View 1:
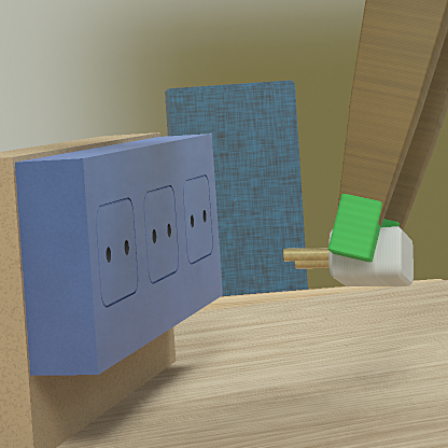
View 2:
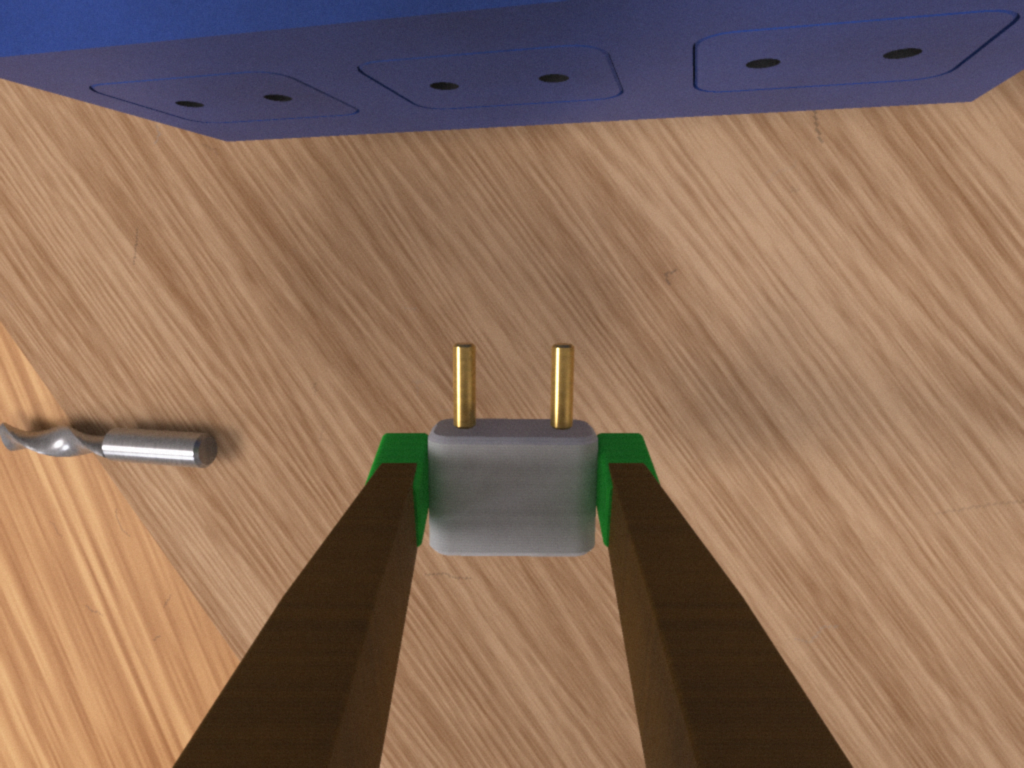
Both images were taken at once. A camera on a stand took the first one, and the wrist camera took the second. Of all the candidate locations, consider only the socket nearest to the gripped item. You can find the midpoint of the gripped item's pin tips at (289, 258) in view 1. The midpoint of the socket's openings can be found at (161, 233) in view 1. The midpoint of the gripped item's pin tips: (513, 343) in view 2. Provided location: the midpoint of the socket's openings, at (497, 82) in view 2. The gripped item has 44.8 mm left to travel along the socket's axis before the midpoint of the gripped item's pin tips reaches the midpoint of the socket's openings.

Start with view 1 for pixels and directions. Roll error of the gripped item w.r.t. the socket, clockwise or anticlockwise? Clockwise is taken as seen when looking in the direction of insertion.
Clockwise
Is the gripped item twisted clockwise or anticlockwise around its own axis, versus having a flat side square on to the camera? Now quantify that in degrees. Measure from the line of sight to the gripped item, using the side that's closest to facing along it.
8° clockwise
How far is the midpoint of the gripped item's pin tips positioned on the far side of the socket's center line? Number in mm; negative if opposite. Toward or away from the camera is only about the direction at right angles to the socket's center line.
1
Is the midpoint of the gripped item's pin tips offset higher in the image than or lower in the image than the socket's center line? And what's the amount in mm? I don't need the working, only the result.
10 mm lower
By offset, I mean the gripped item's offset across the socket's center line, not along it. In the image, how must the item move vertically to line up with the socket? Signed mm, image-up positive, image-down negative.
+10 mm
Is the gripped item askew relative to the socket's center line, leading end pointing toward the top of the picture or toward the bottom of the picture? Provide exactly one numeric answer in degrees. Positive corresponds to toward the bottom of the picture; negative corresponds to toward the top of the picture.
-1
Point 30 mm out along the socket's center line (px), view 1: (245, 229)
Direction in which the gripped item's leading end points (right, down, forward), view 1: [-0.95, 0.03, 0.30]
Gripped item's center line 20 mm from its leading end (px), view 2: (512, 444)
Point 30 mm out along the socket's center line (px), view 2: (498, 264)
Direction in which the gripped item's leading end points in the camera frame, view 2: [0.01, -0.98, -0.18]
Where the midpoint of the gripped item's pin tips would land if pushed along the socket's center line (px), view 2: (514, 97)
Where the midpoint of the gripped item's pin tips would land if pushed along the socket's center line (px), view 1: (164, 263)
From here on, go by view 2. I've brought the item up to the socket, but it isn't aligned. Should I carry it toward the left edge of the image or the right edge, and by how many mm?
The left edge, 3 mm
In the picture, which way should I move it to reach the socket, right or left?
left
